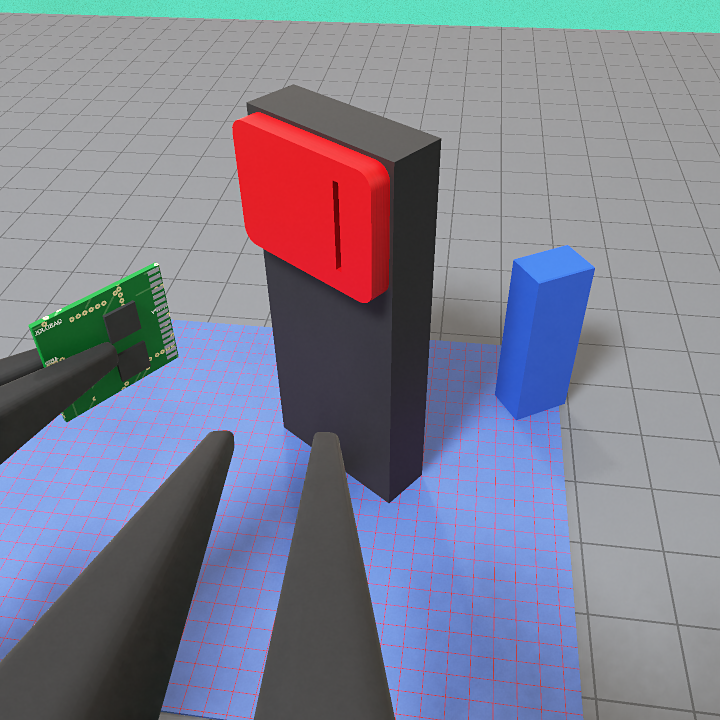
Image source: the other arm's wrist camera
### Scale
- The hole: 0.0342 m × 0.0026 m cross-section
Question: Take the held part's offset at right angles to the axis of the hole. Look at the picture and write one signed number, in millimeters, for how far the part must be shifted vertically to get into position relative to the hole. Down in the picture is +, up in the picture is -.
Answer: +2.4 mm
